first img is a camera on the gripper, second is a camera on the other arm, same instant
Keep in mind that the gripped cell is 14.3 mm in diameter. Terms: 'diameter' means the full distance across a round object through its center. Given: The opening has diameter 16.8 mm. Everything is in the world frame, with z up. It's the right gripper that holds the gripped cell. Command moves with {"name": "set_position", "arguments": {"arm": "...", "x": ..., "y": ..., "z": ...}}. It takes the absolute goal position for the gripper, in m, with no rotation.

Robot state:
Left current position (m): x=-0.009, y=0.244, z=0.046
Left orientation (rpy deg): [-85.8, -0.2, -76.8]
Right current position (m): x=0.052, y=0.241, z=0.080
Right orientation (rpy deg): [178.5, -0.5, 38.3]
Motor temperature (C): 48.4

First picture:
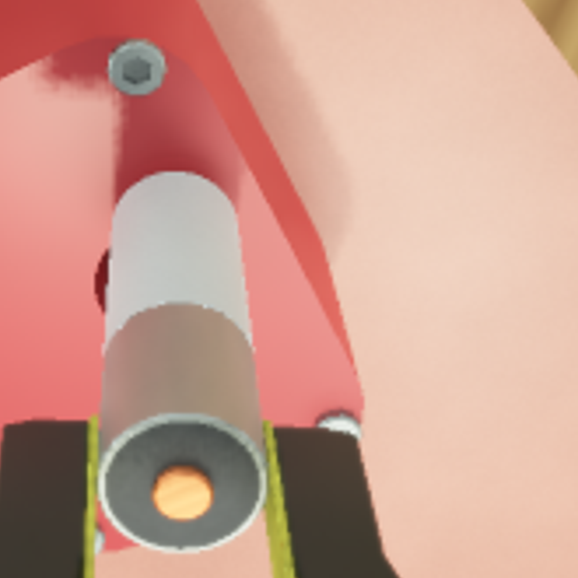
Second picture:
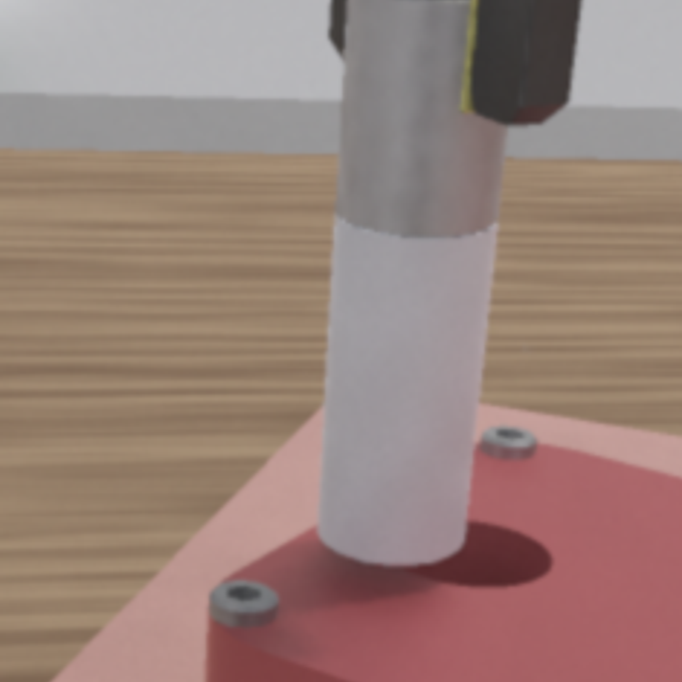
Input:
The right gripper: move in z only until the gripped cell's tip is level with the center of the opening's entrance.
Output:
{"name": "set_position", "arguments": {"arm": "right", "x": 0.052, "y": 0.241, "z": 0.077}}
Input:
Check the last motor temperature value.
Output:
48.4 C
